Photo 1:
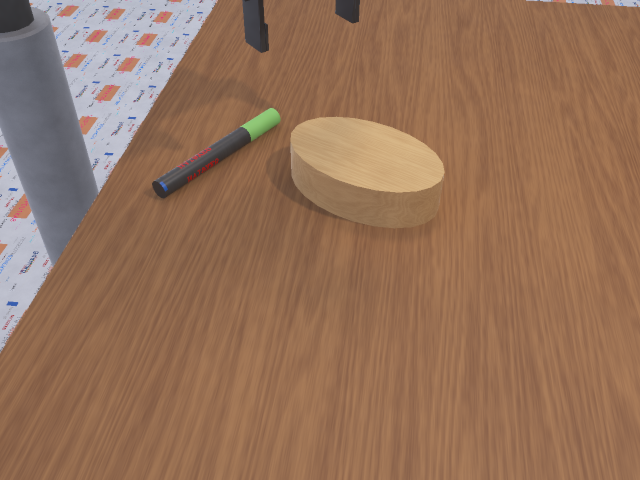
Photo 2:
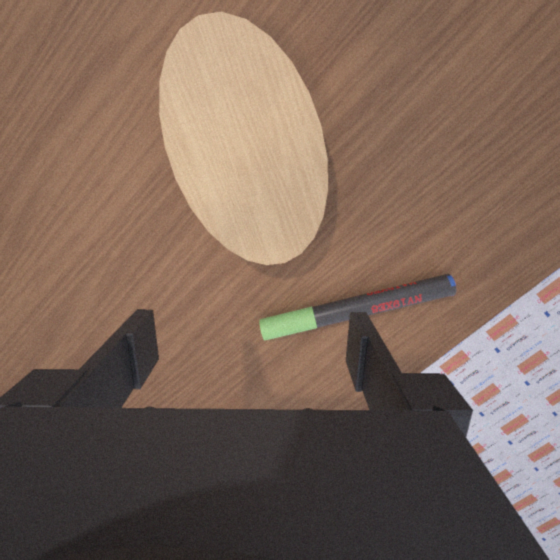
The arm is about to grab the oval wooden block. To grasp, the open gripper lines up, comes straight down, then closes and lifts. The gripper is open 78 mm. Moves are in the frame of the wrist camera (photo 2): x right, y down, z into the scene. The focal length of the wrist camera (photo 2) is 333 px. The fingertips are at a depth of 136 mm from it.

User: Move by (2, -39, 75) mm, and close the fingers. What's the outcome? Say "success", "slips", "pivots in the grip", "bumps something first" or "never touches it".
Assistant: slips
